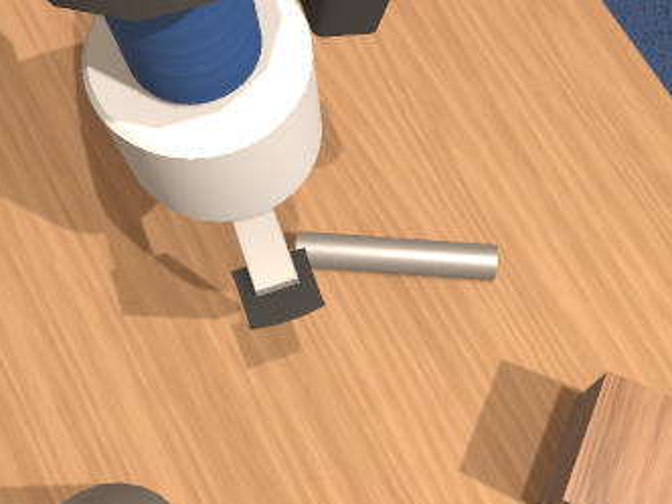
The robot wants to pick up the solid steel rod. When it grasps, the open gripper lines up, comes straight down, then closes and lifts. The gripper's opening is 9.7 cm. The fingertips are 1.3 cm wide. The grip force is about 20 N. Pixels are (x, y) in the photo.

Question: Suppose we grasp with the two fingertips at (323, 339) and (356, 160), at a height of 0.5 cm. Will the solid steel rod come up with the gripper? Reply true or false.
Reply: true
